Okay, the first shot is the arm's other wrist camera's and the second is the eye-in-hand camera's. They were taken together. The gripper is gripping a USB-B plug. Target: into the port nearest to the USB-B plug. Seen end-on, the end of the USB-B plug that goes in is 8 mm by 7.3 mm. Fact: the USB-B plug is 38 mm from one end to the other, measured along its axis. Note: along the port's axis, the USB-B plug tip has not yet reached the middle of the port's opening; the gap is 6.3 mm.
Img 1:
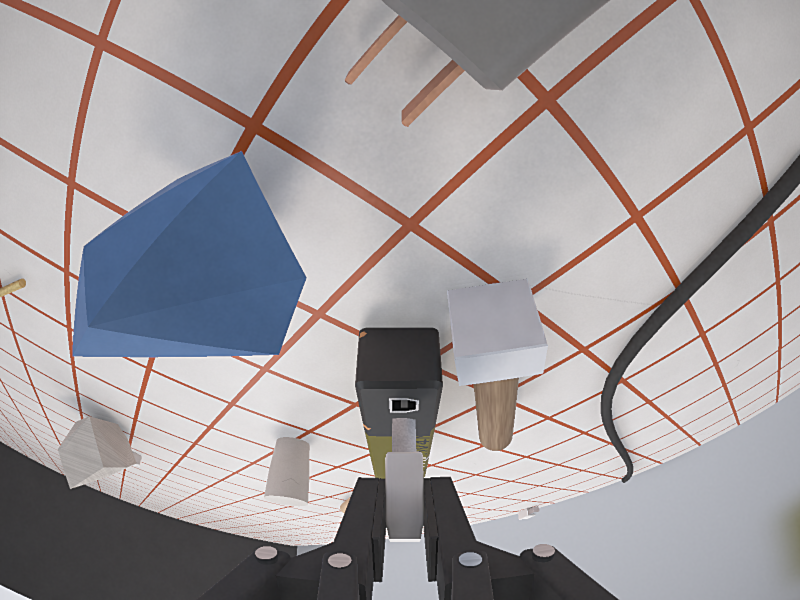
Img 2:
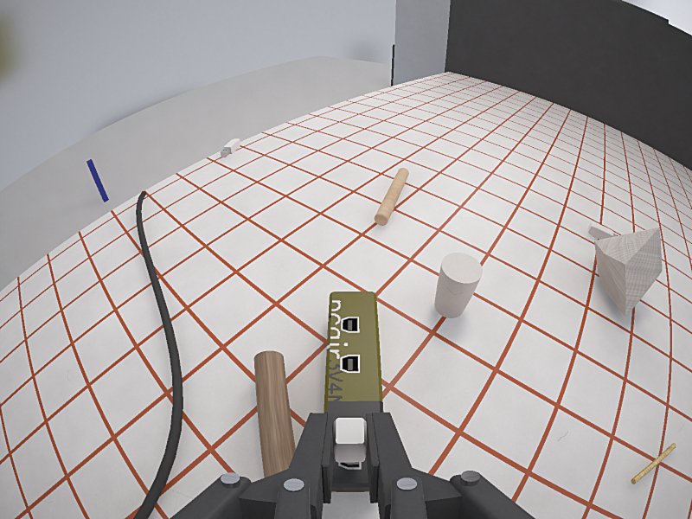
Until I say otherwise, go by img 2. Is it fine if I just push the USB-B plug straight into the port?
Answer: Yes. It's lined up and straight, so guide it straight in.
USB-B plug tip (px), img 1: (403, 422)
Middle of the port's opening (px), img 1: (404, 405)
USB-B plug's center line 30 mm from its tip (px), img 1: (404, 513)
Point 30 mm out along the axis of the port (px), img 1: (404, 493)
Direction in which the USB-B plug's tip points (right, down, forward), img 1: [0.00, -0.74, 0.67]
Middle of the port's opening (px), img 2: (349, 458)
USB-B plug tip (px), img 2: (350, 455)
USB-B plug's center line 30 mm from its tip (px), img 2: (350, 437)
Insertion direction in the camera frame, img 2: [0.01, 0.72, 0.69]
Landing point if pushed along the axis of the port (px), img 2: (350, 458)
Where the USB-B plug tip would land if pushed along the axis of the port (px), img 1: (403, 405)
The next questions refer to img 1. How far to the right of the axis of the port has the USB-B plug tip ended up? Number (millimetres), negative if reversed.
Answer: -0.1
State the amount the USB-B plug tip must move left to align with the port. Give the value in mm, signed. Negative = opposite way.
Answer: -0.1
